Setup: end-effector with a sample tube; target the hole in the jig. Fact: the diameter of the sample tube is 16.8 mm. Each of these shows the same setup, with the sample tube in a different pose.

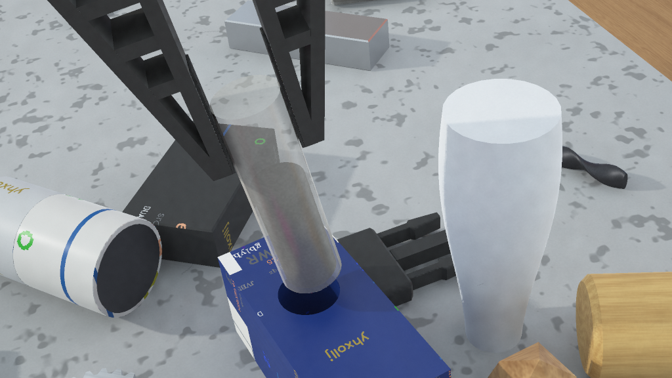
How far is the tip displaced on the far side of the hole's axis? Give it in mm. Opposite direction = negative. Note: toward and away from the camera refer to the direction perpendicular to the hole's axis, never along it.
0.1
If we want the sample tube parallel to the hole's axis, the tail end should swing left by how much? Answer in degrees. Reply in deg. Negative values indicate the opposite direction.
-9
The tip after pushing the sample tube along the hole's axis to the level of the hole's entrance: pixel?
(315, 290)

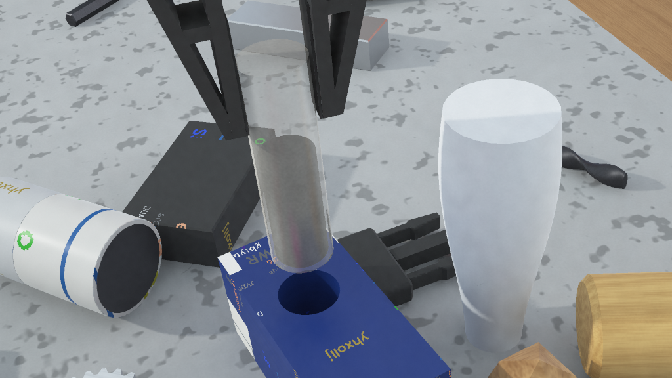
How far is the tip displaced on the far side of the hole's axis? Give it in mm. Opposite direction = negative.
0.0
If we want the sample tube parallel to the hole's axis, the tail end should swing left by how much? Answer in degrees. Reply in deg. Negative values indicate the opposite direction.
0
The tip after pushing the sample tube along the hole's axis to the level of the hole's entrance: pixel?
(308, 291)

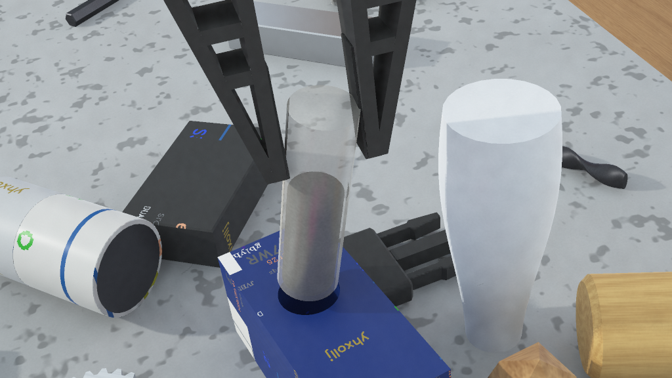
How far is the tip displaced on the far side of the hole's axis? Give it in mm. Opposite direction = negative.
0.2
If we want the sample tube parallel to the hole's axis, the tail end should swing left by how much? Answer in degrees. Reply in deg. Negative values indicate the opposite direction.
9
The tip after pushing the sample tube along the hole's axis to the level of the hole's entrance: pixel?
(309, 291)

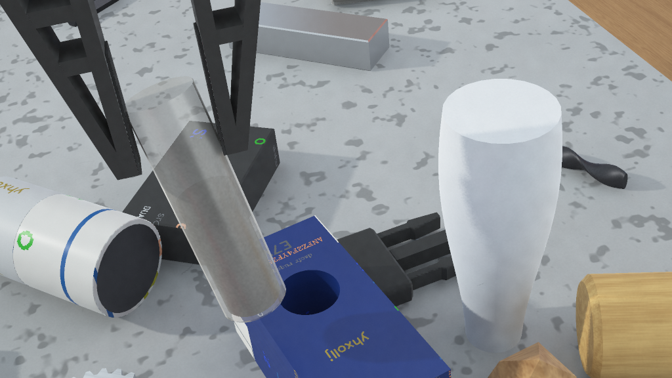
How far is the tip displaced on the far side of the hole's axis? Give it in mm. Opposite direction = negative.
-14.2
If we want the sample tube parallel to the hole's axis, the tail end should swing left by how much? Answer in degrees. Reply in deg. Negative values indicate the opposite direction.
-12
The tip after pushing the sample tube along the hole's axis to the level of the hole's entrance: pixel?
(264, 339)

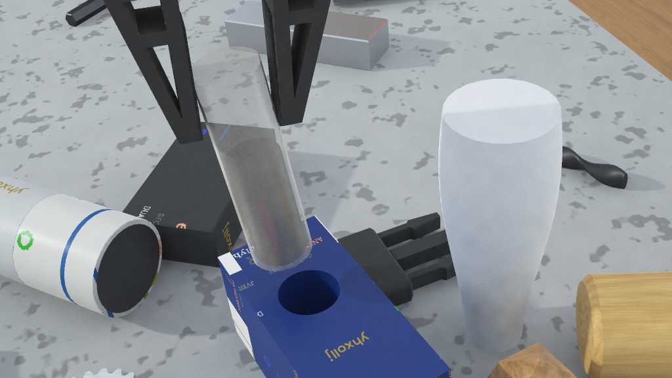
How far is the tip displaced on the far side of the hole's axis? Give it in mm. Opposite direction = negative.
4.7
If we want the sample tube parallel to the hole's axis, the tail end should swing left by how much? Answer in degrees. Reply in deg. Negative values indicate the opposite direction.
-5
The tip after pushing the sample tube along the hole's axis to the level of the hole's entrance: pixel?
(288, 283)

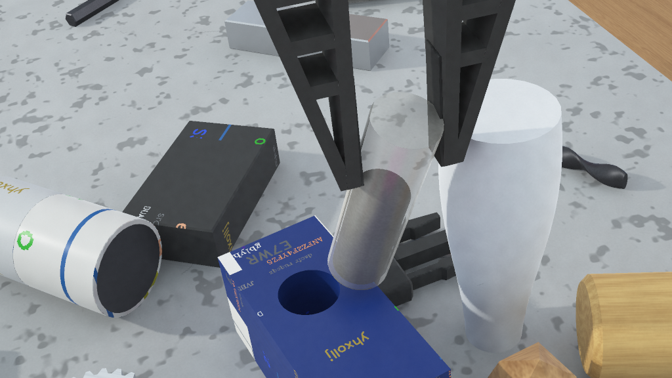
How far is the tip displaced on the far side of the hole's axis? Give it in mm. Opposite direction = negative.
1.1
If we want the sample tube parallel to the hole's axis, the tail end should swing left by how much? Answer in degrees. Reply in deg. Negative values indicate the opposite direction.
13
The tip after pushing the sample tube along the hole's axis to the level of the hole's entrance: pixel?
(359, 282)

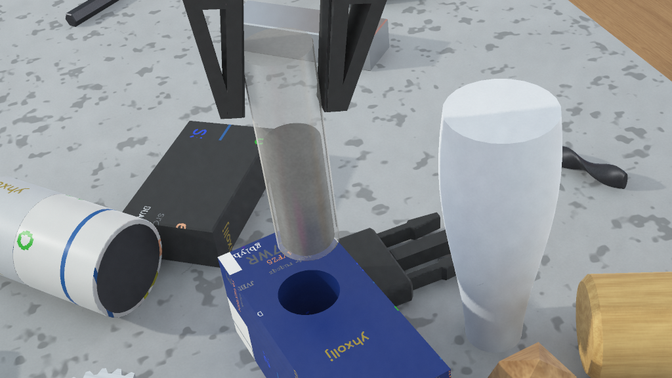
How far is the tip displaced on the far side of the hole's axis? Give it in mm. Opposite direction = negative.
2.0
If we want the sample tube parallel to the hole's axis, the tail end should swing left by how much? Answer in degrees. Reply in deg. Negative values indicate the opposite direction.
-1
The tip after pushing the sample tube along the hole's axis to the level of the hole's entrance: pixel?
(315, 285)

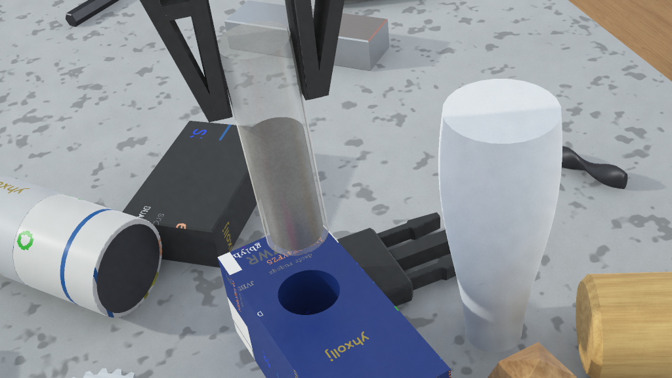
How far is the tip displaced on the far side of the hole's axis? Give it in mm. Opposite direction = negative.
2.6
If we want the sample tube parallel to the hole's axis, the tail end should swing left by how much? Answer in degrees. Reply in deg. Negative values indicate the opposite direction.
-3
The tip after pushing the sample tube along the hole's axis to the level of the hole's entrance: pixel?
(306, 285)
